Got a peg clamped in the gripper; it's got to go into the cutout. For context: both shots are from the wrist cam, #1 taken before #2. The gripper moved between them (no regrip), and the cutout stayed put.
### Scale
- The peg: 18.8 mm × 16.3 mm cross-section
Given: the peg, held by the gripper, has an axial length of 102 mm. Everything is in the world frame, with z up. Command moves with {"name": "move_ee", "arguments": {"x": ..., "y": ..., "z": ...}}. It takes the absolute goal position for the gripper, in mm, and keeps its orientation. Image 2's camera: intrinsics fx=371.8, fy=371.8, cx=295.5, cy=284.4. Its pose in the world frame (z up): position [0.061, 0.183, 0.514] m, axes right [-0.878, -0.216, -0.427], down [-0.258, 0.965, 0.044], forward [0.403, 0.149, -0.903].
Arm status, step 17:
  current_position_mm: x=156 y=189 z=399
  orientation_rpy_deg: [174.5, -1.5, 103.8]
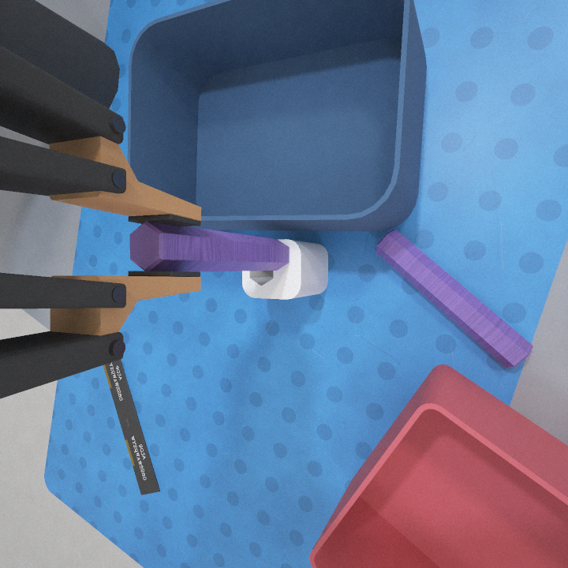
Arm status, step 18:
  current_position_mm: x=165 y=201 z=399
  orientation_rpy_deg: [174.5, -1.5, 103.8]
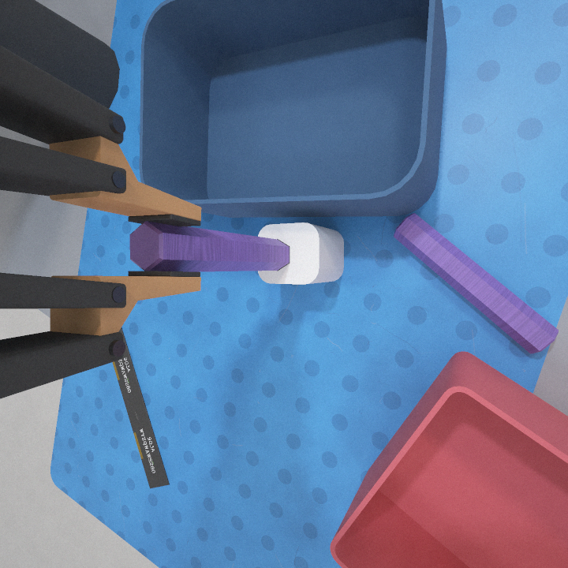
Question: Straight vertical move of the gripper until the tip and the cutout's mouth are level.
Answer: {"name": "move_ee", "arguments": {"x": 165, "y": 201, "z": 399}}
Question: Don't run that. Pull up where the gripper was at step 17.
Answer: x=156 y=189 z=399
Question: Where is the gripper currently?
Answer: x=165 y=201 z=399
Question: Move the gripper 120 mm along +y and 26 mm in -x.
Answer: {"name": "move_ee", "arguments": {"x": 139, "y": 321, "z": 399}}
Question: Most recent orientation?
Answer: [174.5, -1.5, 103.8]
